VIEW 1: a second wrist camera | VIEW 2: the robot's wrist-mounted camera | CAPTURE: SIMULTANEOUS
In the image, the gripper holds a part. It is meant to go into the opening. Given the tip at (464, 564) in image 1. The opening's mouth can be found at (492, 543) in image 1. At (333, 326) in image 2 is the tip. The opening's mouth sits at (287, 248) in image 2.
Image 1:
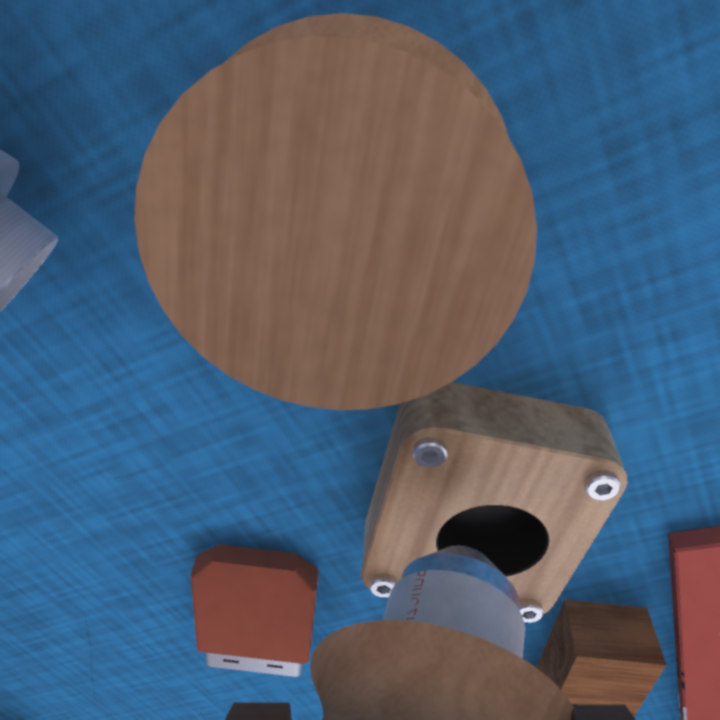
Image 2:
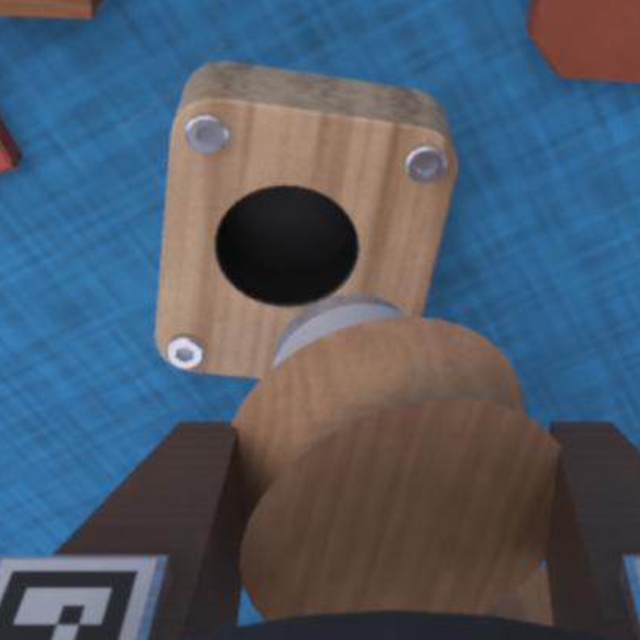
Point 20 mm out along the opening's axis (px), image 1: (503, 631)
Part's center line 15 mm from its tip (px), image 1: (451, 634)
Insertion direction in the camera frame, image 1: [0.06, -0.56, 0.82]
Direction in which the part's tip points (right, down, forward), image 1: [0.27, -0.54, 0.80]
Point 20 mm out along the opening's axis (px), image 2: (282, 320)
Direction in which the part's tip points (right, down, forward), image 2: [-0.27, -0.50, 0.82]
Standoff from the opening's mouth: 11.6 mm
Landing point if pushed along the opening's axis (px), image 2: (333, 285)
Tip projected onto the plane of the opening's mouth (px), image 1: (460, 516)
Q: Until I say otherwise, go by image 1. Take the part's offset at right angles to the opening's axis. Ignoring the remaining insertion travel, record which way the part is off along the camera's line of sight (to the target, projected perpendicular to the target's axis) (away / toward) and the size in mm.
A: Toward, 8.8 mm
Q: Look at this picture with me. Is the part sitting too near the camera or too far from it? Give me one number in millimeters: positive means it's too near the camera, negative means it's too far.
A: +8.8 mm
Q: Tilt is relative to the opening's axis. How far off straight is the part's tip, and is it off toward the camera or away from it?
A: 2°, away from the camera
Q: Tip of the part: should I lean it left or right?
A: Left.
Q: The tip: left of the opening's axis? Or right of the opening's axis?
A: Left
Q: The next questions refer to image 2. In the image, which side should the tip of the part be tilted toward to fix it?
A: Right
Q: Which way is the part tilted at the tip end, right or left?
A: Left
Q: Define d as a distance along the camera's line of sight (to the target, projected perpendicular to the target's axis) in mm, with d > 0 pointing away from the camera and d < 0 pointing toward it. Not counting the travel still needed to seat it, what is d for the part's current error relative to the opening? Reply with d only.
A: 7.1
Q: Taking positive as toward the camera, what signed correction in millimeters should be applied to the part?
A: +7.1 mm
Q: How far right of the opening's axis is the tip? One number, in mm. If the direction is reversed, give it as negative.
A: 7.8
